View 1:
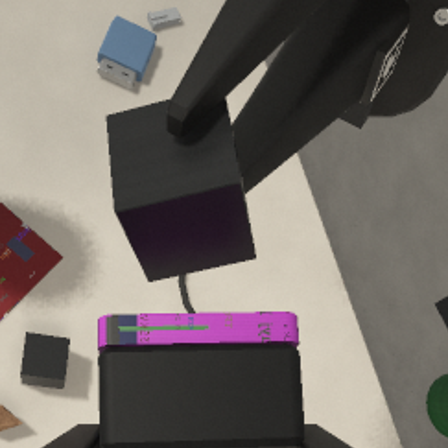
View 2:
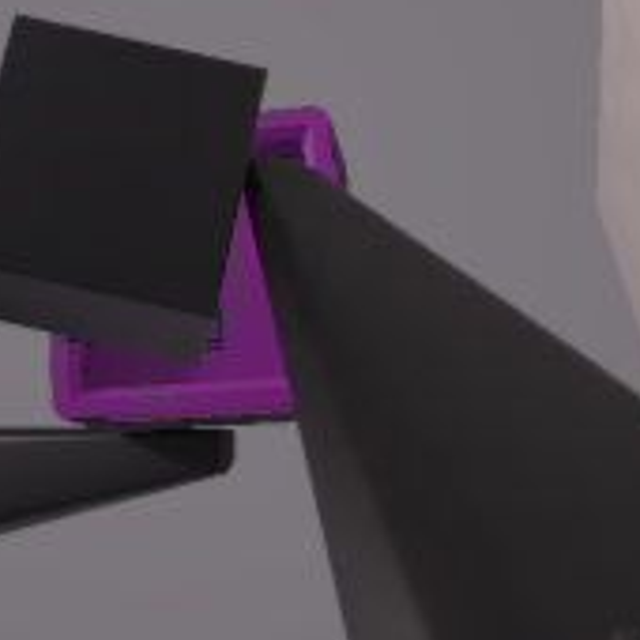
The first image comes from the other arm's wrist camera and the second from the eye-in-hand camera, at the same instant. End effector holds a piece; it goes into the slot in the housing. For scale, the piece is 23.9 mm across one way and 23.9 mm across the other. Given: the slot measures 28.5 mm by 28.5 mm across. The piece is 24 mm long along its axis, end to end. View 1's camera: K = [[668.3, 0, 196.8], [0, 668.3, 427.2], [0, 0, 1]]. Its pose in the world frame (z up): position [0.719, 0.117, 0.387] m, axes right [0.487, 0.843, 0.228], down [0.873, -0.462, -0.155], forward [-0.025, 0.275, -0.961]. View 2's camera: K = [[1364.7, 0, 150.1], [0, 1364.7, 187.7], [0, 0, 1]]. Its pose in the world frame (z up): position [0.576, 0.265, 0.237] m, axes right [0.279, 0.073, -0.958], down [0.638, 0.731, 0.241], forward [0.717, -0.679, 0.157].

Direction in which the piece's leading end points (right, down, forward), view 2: [-0.03, 0.30, 0.95]
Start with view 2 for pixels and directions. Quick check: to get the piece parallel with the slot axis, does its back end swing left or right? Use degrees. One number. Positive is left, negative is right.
14
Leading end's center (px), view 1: (190, 237)
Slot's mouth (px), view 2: (190, 261)
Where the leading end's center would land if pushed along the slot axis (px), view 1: (194, 333)
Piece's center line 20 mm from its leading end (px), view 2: (111, 175)
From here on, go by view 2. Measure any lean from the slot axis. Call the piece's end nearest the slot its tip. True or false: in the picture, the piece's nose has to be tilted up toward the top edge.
True
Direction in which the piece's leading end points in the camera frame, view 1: [0.11, 0.92, -0.38]
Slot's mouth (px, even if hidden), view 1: (192, 340)
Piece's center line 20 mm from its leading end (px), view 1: (179, 160)
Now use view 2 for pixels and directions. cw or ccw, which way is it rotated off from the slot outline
cw
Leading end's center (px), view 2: (111, 233)
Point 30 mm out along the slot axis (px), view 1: (186, 201)
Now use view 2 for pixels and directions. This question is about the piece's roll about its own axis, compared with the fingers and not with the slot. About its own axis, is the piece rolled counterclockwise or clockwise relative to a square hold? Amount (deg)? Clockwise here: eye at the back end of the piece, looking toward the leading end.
Clockwise, 14°
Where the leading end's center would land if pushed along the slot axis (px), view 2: (151, 265)
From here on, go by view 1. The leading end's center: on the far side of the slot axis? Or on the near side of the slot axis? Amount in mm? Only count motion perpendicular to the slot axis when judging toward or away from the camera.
Near side, 4.8 mm
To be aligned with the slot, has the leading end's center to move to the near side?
No
